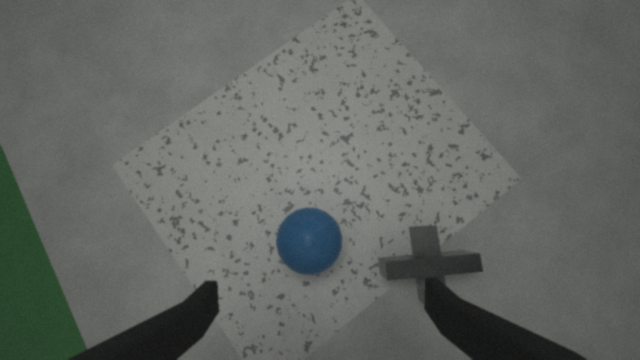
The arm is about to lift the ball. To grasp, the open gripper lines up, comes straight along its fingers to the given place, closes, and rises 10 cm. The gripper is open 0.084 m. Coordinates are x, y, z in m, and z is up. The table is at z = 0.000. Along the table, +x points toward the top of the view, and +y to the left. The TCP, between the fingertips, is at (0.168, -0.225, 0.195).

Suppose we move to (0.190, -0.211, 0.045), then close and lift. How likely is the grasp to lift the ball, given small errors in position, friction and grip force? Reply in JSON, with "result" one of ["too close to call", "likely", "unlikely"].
{"result": "too close to call"}

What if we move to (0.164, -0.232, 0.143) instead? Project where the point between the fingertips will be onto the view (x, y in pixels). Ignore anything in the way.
(332, 281)

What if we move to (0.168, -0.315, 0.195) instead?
(541, 295)

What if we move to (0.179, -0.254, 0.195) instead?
(391, 267)
